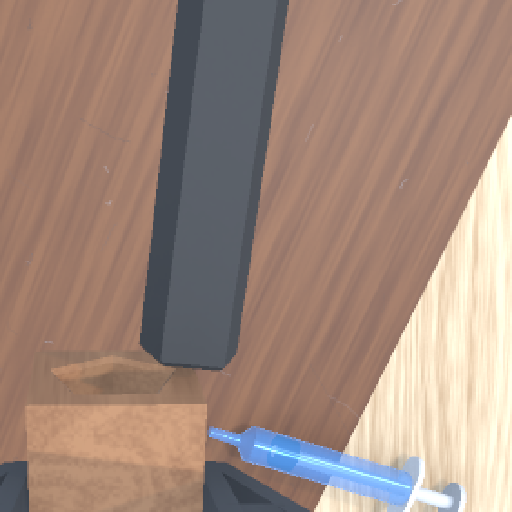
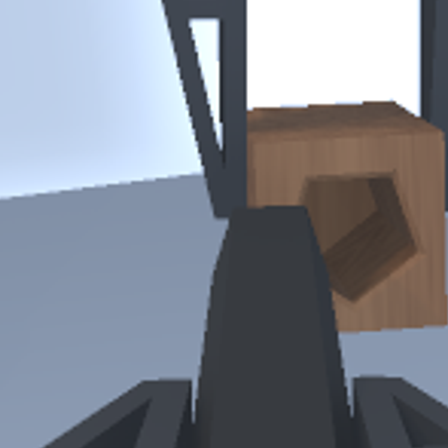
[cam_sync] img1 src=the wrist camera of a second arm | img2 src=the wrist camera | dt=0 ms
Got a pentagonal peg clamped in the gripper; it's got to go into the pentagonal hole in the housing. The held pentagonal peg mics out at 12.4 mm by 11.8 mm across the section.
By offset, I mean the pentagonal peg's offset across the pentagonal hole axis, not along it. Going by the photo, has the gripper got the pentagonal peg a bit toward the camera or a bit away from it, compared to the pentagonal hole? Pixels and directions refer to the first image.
A bit away from the camera, 1.5 mm.
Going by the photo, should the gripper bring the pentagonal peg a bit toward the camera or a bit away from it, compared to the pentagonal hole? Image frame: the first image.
A bit toward the camera, 1.5 mm.
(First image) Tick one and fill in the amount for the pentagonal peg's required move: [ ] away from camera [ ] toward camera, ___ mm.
Toward camera, 1.5 mm
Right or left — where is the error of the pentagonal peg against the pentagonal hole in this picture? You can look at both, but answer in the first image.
Right
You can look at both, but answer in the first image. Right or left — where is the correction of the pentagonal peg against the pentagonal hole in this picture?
Left
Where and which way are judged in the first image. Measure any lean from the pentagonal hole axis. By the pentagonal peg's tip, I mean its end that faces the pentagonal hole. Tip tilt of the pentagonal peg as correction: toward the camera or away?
As correction, the tip should be tilted 1.5° away from the camera.
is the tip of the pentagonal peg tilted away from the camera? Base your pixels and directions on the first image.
no
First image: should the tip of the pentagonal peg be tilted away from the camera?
yes
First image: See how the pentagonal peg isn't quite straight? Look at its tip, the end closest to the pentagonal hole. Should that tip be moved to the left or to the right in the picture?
Right
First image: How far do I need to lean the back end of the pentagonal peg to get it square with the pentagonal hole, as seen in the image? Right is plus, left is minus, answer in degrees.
-5.6°
